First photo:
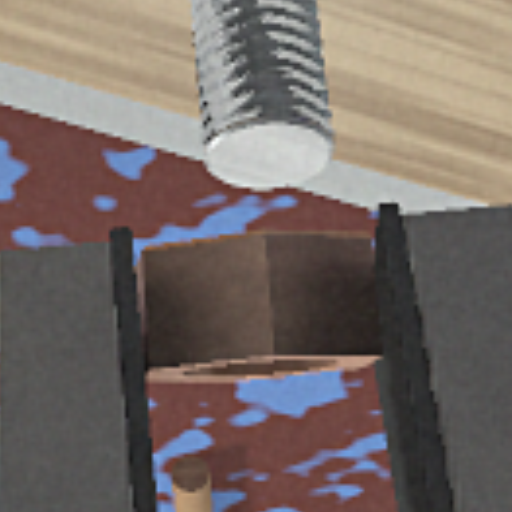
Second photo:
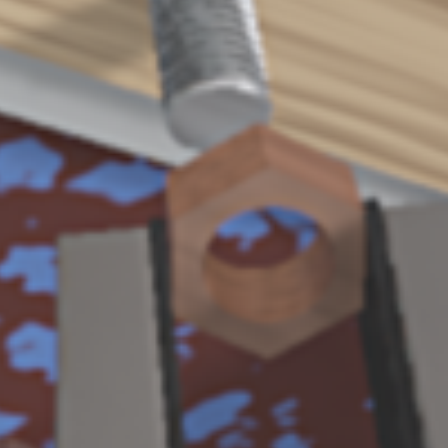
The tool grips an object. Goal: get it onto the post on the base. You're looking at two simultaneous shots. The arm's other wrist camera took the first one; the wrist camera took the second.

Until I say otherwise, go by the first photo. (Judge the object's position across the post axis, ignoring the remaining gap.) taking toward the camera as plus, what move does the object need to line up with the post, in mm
-2 mm
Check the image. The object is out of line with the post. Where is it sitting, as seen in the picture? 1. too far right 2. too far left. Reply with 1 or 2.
2
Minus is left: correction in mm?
2 mm
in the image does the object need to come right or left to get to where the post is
right
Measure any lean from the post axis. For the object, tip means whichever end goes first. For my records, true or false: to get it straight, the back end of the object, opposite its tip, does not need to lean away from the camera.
True
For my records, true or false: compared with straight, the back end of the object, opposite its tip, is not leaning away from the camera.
False
